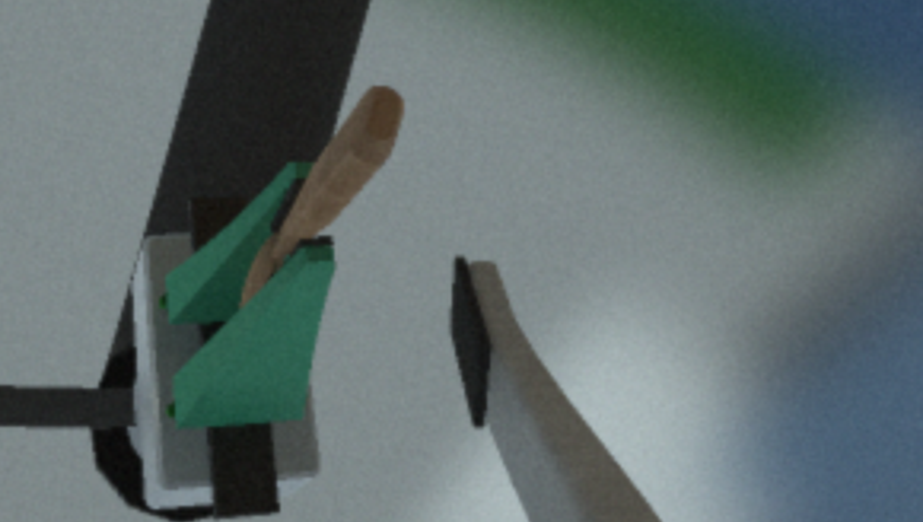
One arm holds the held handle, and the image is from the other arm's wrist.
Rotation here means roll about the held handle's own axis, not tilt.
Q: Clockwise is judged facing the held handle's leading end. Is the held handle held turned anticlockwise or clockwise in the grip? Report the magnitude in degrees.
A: Clockwise, 23.8 deg
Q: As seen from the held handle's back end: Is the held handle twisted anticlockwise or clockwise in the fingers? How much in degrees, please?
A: Anticlockwise, 23.8 deg
